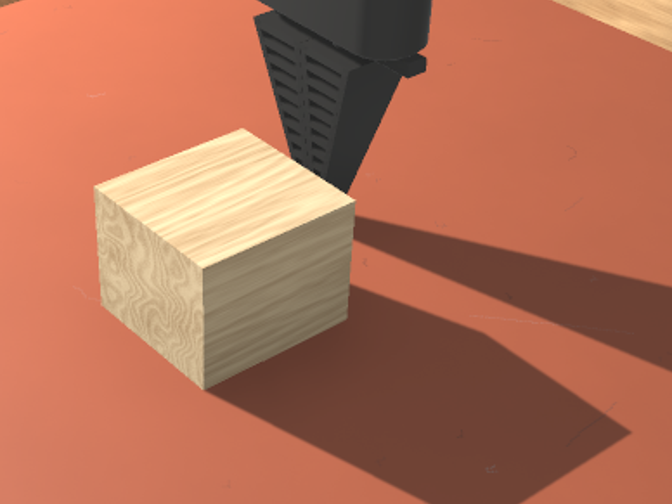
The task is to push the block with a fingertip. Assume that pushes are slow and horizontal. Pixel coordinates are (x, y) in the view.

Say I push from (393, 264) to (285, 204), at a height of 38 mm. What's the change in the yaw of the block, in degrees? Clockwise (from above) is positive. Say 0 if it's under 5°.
-32

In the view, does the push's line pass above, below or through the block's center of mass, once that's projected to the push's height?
Above it

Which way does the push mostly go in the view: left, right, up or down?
left
